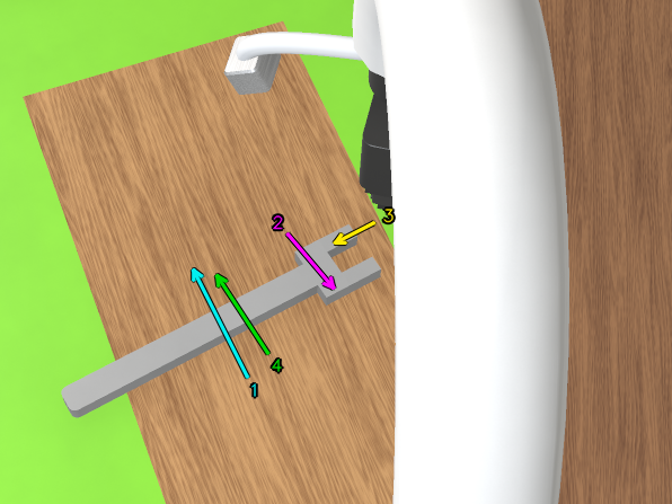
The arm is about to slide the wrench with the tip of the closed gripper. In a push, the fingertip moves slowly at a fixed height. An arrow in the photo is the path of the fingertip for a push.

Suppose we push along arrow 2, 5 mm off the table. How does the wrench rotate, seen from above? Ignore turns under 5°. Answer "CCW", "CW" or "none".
CW
